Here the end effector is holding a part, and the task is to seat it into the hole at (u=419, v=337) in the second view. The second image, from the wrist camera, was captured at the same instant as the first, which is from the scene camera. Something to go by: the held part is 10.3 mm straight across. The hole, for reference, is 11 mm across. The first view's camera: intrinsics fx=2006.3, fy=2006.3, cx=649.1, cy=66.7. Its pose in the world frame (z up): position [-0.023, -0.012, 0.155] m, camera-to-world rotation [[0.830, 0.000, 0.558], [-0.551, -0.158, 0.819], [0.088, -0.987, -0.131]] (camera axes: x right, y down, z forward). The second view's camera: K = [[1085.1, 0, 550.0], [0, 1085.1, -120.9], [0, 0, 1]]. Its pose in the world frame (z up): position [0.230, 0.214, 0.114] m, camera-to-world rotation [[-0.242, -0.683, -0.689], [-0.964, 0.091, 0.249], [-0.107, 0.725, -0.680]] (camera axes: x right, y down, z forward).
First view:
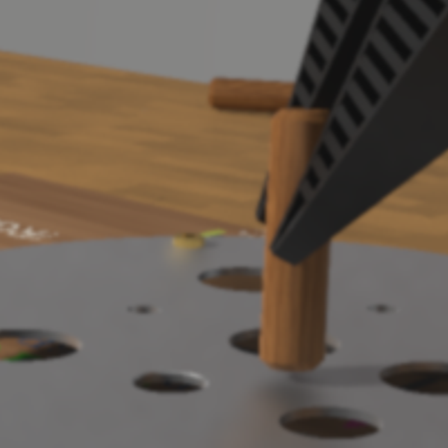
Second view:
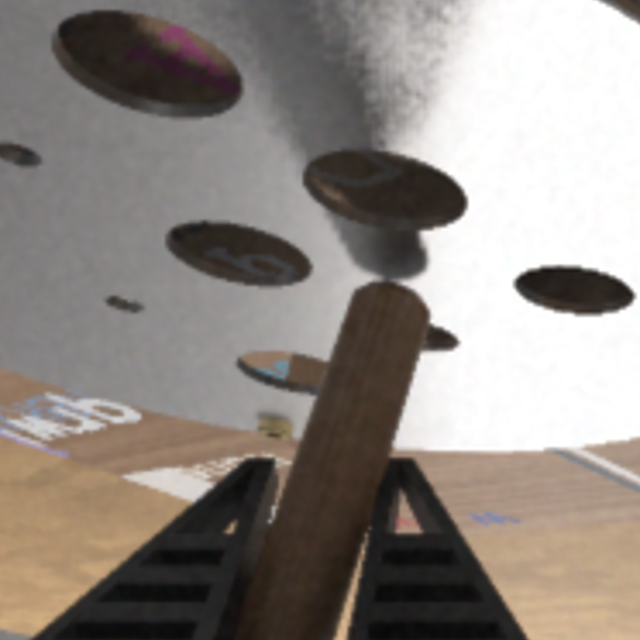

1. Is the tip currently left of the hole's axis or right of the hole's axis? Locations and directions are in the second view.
Left
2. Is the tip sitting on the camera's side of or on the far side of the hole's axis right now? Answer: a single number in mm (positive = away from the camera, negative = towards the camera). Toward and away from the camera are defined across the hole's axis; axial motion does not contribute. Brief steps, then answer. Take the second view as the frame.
The second view: tip at (395, 294), hole at (419, 337)
The first view: tip at (291, 367), hole at (170, 382)
Let g be the gap along the axis, d the offset away from the second view's camera, and s the offset to the right in the second view
s ≈ -4.1 mm
In the second view it looks -4.4 mm out along the axis: 0.94 g + 0.33 d = -4.4
In the first view it looks 18.6 mm across the axis (right is positive): -1.0 d - 0.05 s = 18.6
Solving: g = 1.8 mm, d = -18.4 mm
Answer: -18.4
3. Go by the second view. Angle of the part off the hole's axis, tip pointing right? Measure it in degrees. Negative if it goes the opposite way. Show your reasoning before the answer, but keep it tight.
Tip at (395, 294)
30 mm back along its center line: (306, 567)
If it were straight, that would be at (337, 573)
The difference has a component of 32.2 px left
At about 9.48 px/mm, that's 32.2 / 9.48 = 3.4 mm
Its rear end leans asin(3.4 / 30) = 7° that way, so its tip points right
Answer: 7
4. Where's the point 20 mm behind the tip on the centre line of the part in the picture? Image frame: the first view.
(298, 241)
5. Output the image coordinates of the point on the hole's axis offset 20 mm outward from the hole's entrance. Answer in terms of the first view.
(177, 255)
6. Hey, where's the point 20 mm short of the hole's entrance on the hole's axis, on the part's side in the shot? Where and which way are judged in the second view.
(389, 498)
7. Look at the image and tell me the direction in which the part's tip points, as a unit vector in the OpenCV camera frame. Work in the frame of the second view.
[0.22, -0.71, 0.67]
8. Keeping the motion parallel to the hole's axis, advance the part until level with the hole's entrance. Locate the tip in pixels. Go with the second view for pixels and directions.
(398, 280)
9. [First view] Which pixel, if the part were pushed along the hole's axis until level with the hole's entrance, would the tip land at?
(291, 378)
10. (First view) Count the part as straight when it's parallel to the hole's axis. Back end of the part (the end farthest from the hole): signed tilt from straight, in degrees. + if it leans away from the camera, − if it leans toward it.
7°
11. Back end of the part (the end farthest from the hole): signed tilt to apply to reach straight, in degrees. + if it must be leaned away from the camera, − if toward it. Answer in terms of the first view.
-7°
